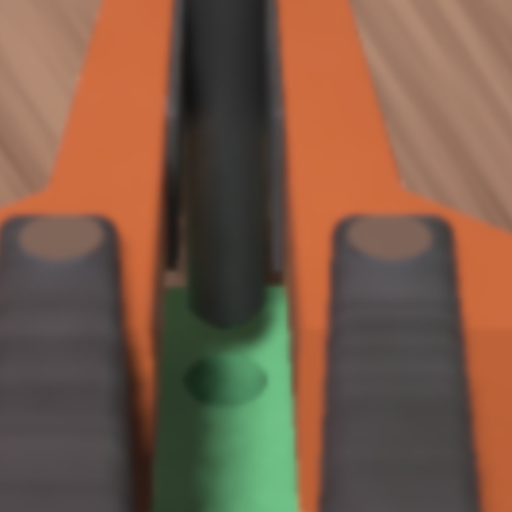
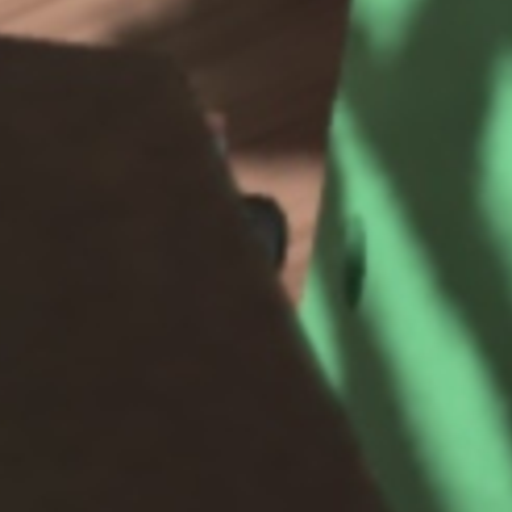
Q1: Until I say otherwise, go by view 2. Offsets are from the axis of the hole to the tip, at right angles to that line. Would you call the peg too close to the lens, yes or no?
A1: No
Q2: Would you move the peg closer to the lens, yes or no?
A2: Yes
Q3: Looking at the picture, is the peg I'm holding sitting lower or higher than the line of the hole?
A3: higher
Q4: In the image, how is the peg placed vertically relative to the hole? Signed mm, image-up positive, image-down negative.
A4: +0.7 mm
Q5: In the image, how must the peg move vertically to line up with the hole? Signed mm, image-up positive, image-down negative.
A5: -0.7 mm
